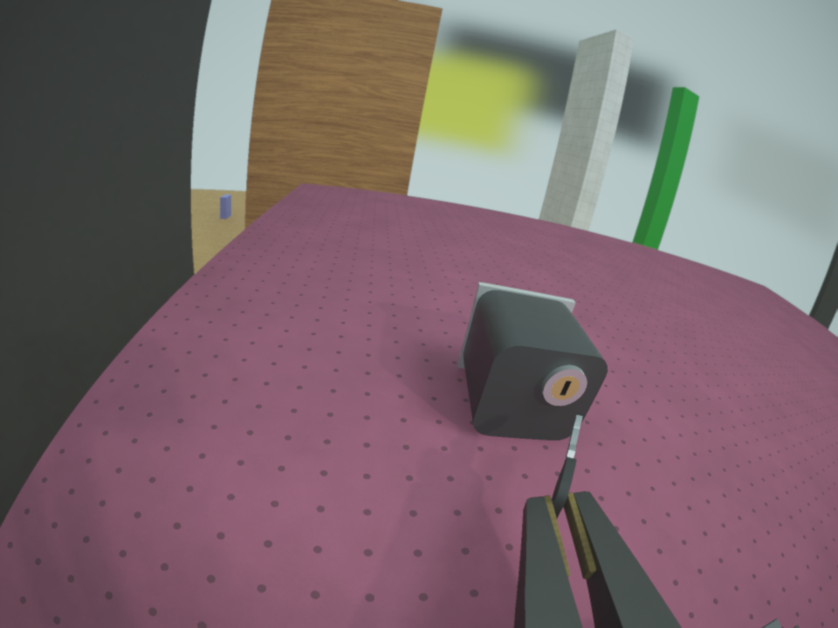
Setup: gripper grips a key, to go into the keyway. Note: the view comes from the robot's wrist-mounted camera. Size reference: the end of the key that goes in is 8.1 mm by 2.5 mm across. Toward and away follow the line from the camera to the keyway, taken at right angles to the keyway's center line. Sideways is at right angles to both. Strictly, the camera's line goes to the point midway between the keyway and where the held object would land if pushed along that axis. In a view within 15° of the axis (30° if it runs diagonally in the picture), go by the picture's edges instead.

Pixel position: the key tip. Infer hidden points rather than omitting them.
(578, 417)
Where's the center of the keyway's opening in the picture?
(565, 388)
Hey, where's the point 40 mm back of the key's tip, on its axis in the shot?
(560, 491)
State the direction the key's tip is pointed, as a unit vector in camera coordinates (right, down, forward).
[0.44, -0.46, 0.77]
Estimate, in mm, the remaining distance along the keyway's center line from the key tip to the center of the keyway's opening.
19.2 mm
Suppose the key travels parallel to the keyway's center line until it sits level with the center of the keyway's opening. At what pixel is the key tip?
(565, 389)
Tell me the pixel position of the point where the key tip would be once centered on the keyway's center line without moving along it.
(578, 415)
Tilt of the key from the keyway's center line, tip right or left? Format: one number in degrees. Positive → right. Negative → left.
23.7
